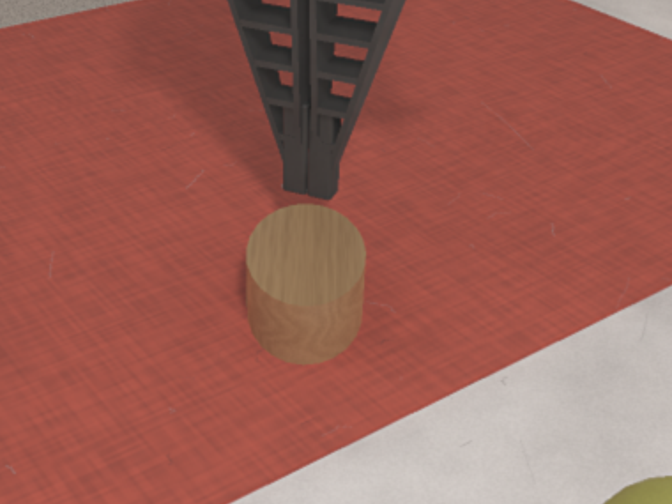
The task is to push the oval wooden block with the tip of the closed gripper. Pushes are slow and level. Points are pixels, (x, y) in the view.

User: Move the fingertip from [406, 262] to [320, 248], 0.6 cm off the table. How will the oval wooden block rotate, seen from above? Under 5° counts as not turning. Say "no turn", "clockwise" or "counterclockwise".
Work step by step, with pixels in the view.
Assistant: In the view, it goes mostly left.
The center of mass is at [305, 280]. Projected to the push's height, it's at [305, 290].
The push's line passes above the center of mass.
Pushing left, above the center of mass, turns it counterclockwise.
Answer: counterclockwise
